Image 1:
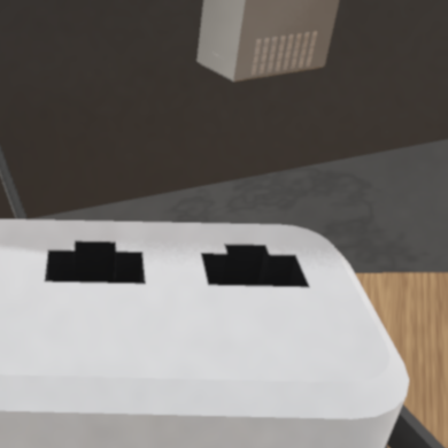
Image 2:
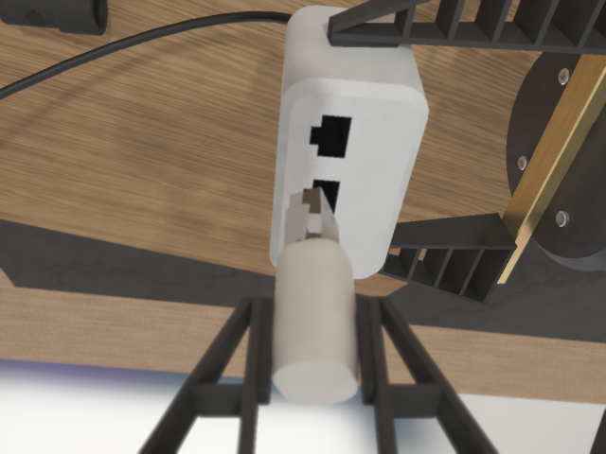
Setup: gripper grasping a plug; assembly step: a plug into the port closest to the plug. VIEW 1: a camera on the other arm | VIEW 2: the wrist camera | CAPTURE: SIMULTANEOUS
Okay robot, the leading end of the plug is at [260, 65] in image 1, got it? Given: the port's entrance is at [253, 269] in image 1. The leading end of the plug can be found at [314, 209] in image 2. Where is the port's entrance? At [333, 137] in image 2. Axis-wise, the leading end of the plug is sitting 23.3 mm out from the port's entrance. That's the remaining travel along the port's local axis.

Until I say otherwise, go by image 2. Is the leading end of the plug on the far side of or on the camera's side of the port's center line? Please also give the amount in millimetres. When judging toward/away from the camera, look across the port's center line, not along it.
far side, 1.6 mm
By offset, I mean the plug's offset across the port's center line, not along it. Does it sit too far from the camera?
Yes.
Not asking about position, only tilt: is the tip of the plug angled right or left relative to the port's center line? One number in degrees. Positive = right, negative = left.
0
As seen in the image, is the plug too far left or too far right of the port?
Too far left
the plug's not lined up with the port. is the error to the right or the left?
to the left
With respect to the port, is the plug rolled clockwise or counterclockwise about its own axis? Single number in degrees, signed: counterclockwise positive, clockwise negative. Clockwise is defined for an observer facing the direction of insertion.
26
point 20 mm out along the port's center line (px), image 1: [284, 111]
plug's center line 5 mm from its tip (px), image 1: [268, 16]
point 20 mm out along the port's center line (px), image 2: [336, 193]
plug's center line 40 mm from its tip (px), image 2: [316, 384]
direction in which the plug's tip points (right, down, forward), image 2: [0.01, -0.70, 0.71]
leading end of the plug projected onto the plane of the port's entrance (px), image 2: [314, 143]
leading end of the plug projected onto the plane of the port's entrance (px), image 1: [229, 249]
